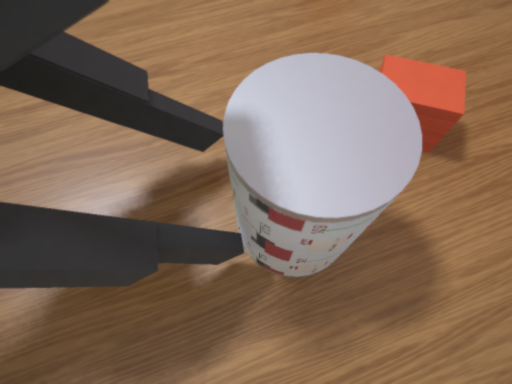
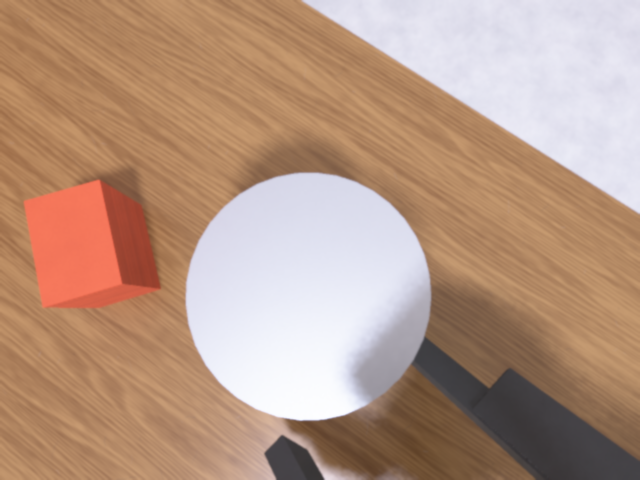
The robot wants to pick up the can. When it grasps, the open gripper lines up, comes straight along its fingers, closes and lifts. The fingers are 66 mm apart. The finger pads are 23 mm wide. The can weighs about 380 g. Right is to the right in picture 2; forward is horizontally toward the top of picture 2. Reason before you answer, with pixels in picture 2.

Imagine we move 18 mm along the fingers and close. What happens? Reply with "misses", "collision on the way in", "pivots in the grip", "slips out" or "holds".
Open fingertips: (279, 413) and (369, 323)
Their height above the table: 15 mm
Way in: a finger hits the can at (379, 329).
Answer: collision on the way in
